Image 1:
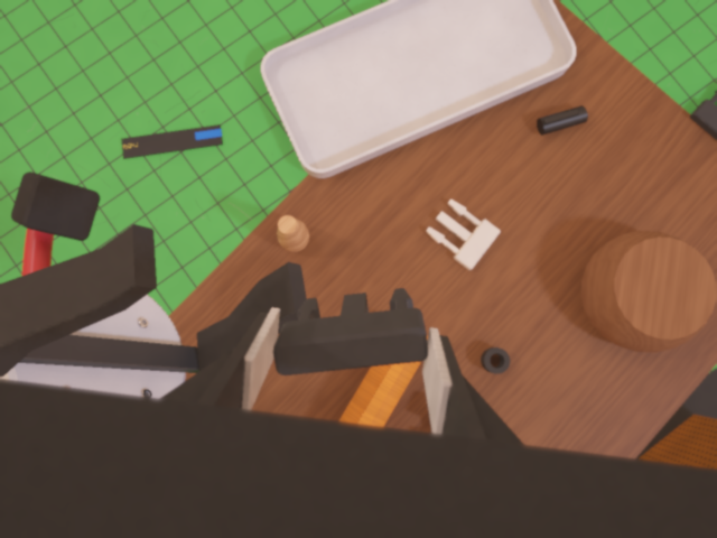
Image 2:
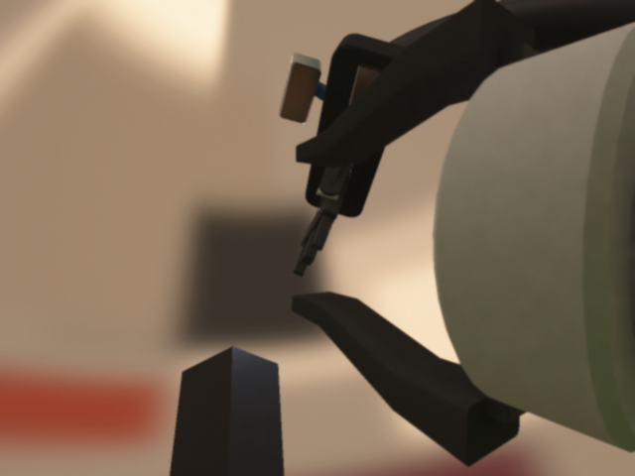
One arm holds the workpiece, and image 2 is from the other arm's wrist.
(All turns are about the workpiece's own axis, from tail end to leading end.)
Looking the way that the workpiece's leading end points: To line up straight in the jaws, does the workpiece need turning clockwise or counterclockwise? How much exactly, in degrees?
Clockwise, 14°
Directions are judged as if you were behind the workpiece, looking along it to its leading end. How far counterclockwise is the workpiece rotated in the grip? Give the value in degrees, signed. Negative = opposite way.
14
